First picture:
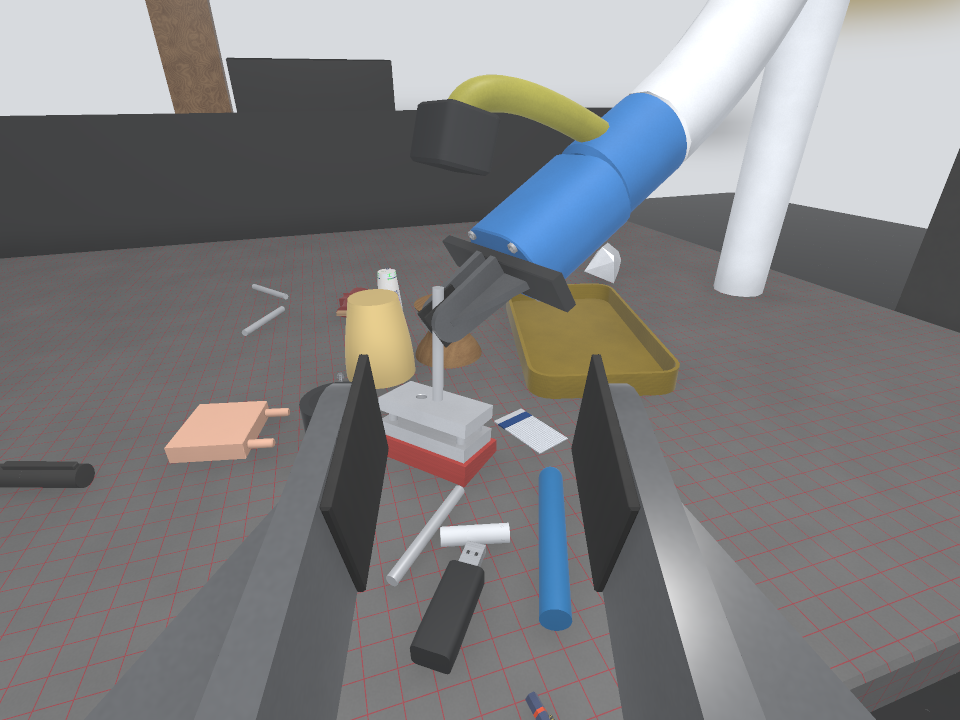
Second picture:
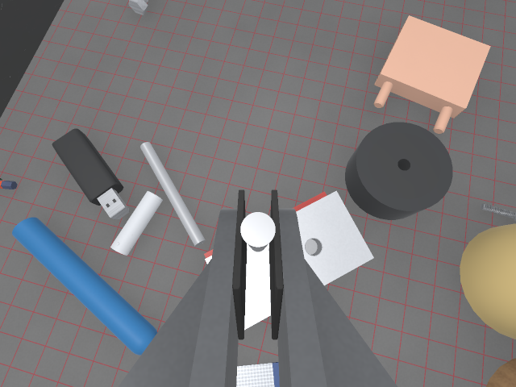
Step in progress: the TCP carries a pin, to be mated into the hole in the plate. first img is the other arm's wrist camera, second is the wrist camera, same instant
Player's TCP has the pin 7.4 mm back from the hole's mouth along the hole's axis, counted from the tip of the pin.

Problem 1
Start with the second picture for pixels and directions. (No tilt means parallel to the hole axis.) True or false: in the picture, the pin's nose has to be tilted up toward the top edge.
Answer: True

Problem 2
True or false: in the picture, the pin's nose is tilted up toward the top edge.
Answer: False

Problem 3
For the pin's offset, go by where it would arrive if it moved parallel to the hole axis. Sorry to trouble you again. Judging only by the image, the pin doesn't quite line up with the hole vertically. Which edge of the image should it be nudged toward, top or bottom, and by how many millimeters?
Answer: Bottom, 1 mm

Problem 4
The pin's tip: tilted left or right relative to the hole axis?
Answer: right

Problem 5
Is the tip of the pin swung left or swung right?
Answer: It's swung right.

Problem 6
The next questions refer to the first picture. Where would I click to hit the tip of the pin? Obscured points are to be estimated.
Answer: x=437, y=399

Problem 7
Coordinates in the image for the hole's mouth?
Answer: x=421, y=396

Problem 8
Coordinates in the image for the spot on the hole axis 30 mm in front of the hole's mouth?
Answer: x=422, y=344

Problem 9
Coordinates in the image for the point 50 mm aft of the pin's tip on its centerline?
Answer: x=438, y=303

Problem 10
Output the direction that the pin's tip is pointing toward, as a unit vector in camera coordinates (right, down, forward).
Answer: [-0.04, 0.91, 0.40]

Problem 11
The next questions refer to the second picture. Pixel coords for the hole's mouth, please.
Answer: x=313, y=247

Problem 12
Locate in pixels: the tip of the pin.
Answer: x=257, y=243

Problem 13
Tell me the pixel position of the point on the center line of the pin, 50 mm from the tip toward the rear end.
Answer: x=257, y=232

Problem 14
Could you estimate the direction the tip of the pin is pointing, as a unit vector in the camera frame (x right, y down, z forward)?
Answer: [0.00, 0.20, 0.98]

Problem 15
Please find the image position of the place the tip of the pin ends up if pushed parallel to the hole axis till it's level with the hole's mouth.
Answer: x=257, y=243

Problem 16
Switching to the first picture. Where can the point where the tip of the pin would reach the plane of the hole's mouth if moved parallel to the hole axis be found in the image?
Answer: x=437, y=412
